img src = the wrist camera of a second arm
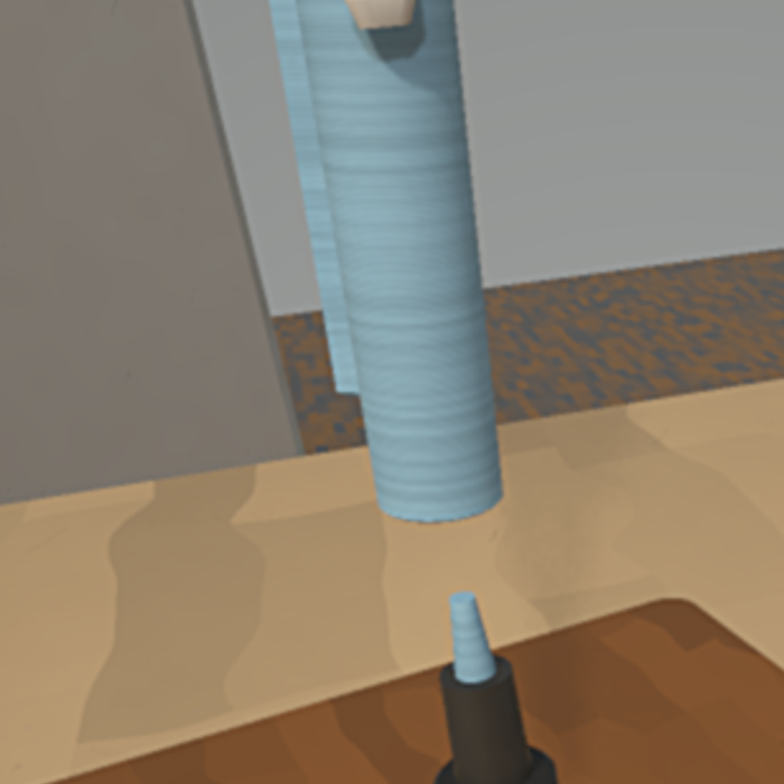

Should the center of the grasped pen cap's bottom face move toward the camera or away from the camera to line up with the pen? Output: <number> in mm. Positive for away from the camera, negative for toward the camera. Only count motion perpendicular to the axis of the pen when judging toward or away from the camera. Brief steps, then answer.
Bottom at (441, 499), pen at (462, 597)
Gap along the axis ≈ 9.9 mm
Pushed straight on, it lands at (457, 584)
Its miss has a component of 13.1 px away from the camera
Scale that way ≈ 3.89 px/mm
Offset = 13.1 / 3.89 = 3.4 mm
So: -3.4
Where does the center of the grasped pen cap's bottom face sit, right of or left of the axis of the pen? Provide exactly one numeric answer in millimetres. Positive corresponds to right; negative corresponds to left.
-0.3
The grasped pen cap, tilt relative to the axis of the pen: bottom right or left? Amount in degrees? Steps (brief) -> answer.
Bottom at (441, 499)
30 mm back along its center line: (400, 187)
If it were straight, that would be at (383, 188)
The difference has a component of 16.4 px right
At about 11.1 px/mm, that's 16.4 / 11.1 = 1.5 mm
Its back end leans asin(1.5 / 30) = 3° that way, so its bottom points left
So: Left, 3°
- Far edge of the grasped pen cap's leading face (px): (437, 478)
